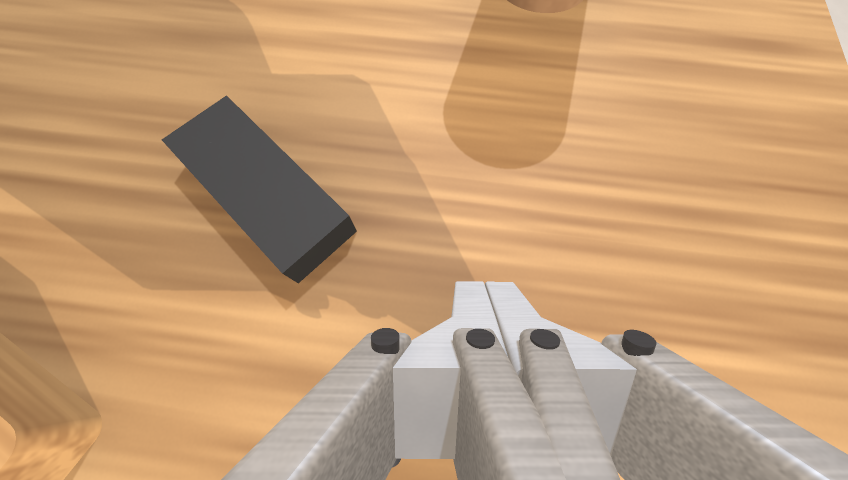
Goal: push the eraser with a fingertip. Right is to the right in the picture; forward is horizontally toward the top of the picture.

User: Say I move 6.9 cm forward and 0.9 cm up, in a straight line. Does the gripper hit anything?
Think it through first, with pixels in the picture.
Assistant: Path of the gripper's tip: (481, 318) to (471, 64)
Height above the table: 0.7 cm to 1.5 cm
Nothing is in the way.
Answer: No.

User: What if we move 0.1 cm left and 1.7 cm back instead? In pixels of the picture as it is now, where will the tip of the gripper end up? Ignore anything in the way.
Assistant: (482, 396)
